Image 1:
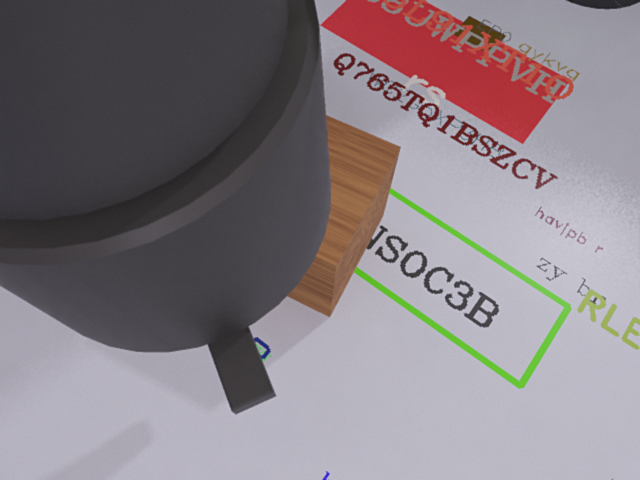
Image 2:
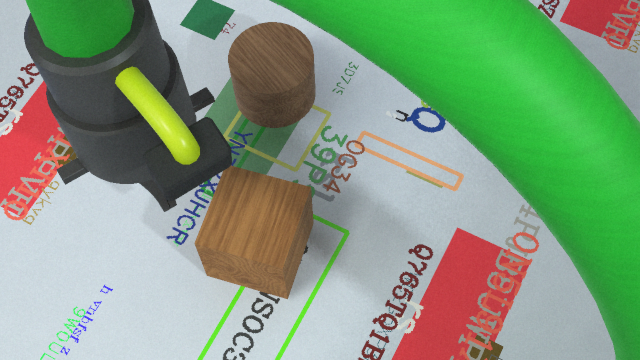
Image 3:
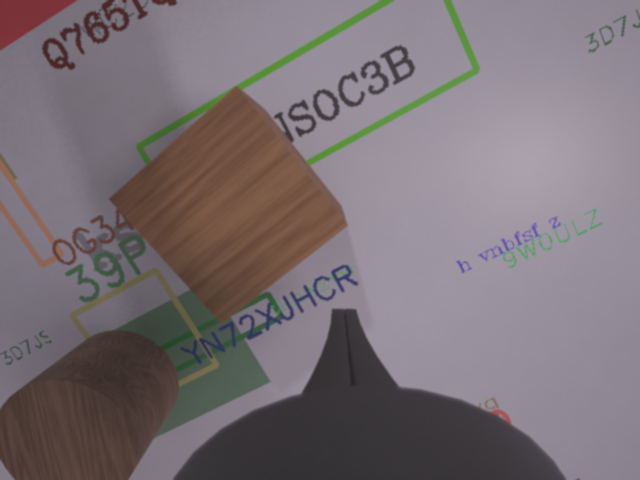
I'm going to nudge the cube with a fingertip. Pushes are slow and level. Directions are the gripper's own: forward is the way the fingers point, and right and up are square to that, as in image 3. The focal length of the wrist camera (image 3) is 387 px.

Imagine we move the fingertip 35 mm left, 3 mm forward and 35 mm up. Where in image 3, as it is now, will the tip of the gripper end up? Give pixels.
(257, 229)

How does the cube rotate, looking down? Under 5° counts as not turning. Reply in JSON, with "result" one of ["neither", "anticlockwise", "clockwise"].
{"result": "neither"}
